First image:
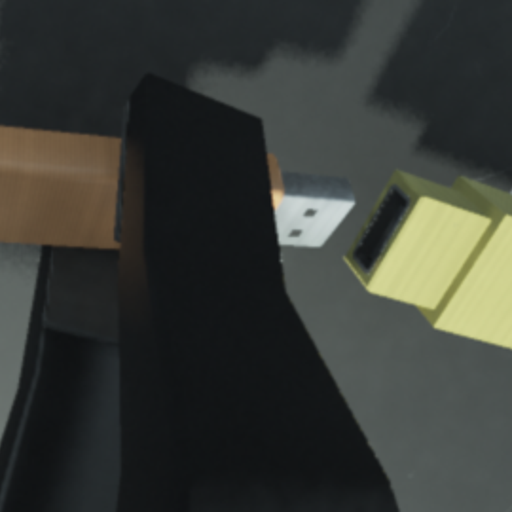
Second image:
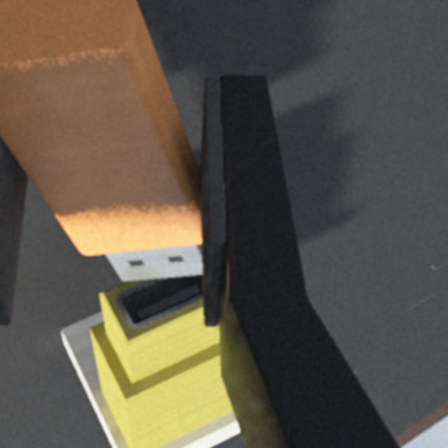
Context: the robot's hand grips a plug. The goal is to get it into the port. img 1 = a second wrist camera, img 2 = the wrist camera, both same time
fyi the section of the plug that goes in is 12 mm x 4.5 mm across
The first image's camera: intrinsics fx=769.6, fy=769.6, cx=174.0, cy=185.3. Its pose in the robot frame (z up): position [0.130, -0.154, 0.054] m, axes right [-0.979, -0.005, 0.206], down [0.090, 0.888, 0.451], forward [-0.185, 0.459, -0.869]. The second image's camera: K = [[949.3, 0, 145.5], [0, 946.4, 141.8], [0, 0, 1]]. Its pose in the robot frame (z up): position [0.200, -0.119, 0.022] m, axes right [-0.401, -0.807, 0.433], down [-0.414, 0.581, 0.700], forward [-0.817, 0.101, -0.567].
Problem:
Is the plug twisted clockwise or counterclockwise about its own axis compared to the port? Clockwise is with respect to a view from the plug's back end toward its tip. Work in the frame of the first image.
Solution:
clockwise
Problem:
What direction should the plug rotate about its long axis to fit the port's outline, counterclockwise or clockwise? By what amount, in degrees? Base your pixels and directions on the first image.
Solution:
counterclockwise, 26.5 degrees
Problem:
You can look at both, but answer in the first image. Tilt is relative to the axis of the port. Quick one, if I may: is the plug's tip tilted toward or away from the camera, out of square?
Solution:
Toward
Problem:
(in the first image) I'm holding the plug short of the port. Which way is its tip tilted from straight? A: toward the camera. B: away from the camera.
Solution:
A
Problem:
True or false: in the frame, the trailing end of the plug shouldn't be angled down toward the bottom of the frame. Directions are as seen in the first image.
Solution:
True
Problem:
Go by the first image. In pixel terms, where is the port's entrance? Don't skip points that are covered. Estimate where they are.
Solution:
(380, 229)
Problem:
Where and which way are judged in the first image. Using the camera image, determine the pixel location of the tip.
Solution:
(334, 213)
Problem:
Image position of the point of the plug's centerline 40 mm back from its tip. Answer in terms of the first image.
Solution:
(65, 191)
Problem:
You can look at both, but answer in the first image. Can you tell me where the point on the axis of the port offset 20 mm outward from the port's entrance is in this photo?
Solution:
(268, 193)
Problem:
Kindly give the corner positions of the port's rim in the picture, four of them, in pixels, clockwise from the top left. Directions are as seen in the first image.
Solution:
(393, 187), (408, 202), (367, 271), (354, 254)
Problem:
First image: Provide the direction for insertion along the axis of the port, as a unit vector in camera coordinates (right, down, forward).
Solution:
[0.90, 0.27, 0.35]
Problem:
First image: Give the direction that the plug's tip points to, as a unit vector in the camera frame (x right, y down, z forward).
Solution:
[0.96, 0.08, 0.28]
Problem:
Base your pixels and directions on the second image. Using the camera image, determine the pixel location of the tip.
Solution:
(165, 263)
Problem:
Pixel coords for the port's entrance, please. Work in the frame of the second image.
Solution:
(165, 294)
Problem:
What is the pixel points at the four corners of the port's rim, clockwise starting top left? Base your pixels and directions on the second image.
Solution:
(119, 298), (196, 263), (211, 290), (134, 325)
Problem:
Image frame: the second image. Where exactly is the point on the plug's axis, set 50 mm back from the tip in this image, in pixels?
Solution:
(51, 45)
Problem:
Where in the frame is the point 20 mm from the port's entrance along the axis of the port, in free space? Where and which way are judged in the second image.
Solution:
(161, 218)
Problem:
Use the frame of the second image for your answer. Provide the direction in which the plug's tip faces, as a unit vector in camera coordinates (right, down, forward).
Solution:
[0.23, 0.51, 0.83]
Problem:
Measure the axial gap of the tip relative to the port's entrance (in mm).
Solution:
8.6 mm
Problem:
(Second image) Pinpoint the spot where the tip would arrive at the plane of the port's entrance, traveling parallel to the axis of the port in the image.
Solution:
(166, 293)
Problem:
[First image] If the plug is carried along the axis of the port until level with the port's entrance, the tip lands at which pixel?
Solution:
(381, 227)
